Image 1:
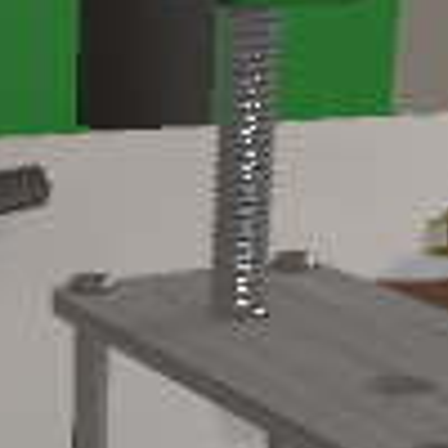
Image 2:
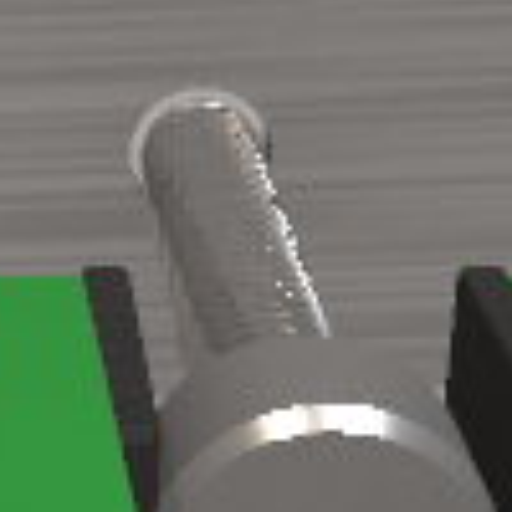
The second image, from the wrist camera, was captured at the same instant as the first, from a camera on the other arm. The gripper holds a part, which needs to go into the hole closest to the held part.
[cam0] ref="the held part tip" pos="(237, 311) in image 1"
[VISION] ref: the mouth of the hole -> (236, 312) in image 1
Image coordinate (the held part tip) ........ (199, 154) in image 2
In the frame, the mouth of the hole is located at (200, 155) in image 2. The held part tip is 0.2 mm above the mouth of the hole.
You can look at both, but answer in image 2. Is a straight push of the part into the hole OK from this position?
Yes. It's lined up and straight, so guide it straight in.
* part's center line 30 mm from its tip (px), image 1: (248, 77)
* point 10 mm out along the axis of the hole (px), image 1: (239, 237)
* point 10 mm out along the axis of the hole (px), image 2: (217, 212)
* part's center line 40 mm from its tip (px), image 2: (283, 437)
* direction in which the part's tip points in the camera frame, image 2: [0.01, -0.38, 0.92]
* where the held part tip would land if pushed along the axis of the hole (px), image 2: (199, 153)
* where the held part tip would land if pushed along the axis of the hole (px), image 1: (237, 312)
